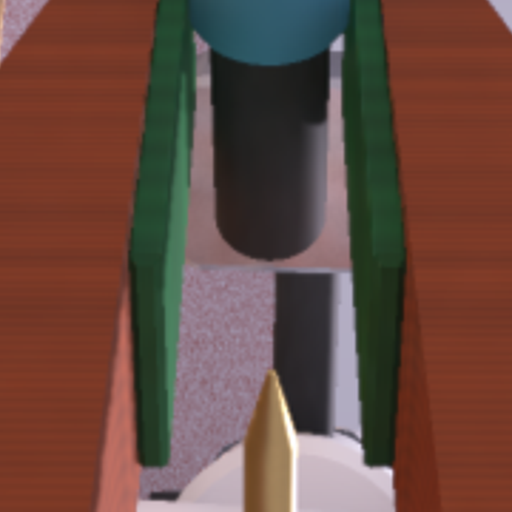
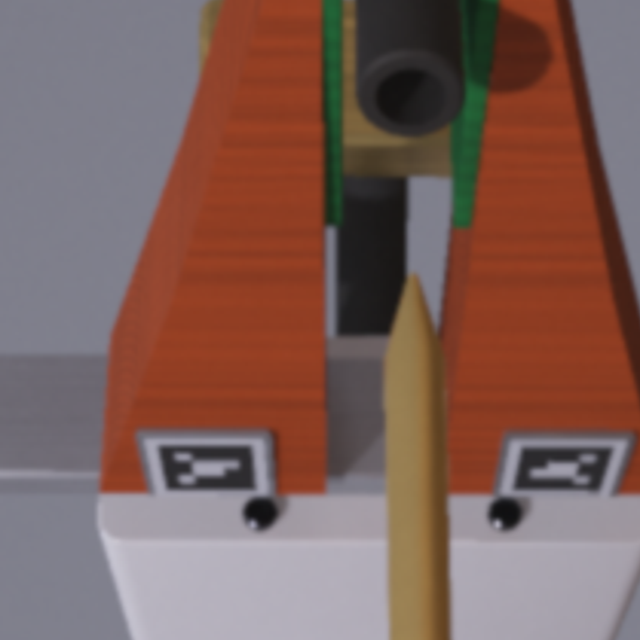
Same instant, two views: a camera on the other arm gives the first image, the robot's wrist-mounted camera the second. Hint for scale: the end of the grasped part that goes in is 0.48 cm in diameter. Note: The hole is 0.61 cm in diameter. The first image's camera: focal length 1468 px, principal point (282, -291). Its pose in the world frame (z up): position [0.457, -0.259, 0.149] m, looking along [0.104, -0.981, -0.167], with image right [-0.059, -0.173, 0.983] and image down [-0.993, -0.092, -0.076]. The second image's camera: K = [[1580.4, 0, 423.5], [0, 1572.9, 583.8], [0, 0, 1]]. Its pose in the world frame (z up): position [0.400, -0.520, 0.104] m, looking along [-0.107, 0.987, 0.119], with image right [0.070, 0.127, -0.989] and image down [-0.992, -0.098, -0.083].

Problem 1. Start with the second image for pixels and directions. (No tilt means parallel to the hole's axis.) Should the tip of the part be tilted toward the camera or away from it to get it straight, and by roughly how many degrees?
Away from the camera, 19°

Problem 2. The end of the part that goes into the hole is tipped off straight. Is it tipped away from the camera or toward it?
toward

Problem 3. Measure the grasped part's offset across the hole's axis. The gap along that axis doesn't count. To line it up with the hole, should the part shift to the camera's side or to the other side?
the camera's side

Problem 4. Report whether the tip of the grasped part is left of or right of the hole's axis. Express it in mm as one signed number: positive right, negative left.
-0.2

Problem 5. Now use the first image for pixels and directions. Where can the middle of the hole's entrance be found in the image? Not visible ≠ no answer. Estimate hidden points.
(270, 216)

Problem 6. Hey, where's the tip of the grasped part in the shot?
(271, 372)

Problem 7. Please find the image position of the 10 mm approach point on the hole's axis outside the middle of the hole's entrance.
(270, 290)

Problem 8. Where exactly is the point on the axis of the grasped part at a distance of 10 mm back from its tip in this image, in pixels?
(269, 466)

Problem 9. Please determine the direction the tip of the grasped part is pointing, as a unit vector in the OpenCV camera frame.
[0.01, -0.97, -0.24]

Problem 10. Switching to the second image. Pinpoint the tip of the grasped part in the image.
(413, 275)

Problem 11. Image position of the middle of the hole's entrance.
(411, 97)

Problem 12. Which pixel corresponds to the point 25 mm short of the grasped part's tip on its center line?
(419, 576)

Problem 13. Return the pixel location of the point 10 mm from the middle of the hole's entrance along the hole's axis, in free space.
(413, 180)

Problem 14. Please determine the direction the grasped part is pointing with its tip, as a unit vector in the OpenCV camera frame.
[-0.02, -0.97, 0.23]

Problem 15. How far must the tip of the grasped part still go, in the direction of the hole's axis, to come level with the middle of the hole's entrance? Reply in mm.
17.9 mm

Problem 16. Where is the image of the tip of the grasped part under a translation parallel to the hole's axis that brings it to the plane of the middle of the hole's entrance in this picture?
(409, 122)

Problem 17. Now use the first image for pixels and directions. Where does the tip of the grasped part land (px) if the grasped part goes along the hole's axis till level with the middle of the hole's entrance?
(270, 243)

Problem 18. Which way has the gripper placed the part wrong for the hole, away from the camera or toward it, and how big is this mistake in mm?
Toward the camera, 2.7 mm.

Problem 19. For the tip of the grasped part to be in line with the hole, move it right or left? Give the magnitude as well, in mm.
0.0 mm
